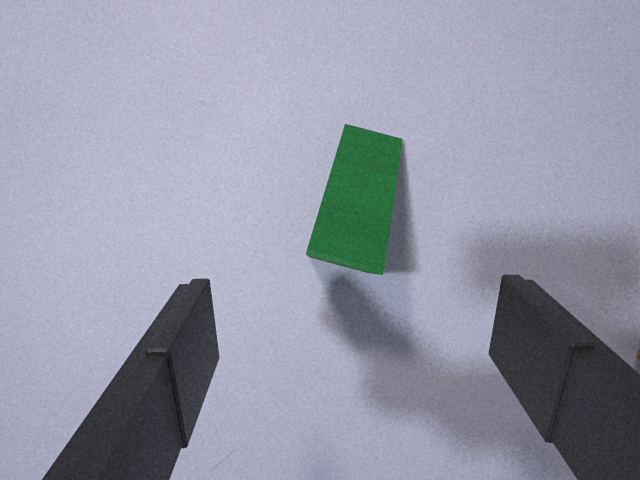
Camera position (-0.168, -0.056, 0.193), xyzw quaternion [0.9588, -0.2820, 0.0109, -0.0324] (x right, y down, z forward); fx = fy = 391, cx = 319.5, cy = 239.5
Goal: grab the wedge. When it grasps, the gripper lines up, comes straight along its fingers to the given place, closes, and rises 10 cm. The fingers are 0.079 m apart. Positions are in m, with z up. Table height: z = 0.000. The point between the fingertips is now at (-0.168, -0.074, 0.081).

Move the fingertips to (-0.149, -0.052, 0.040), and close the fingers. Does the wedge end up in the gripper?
Yes.

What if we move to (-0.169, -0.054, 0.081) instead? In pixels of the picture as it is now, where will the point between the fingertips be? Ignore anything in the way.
(313, 262)

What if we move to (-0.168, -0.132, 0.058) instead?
(444, 458)

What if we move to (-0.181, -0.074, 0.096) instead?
(313, 357)

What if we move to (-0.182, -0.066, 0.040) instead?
(303, 307)

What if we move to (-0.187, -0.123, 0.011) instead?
(364, 413)

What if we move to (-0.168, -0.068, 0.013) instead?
(334, 288)

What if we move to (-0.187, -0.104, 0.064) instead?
(349, 422)
